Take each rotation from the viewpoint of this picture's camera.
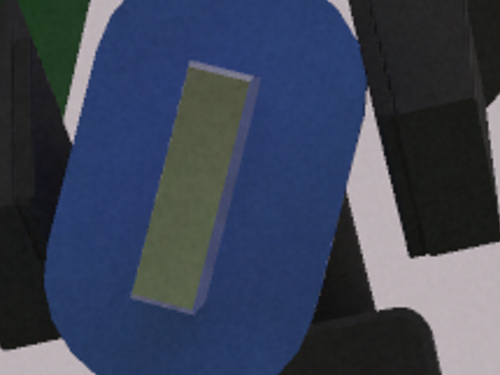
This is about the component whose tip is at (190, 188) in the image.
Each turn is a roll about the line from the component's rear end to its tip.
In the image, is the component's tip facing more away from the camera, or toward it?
Toward
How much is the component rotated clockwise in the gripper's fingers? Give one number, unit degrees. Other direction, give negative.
27
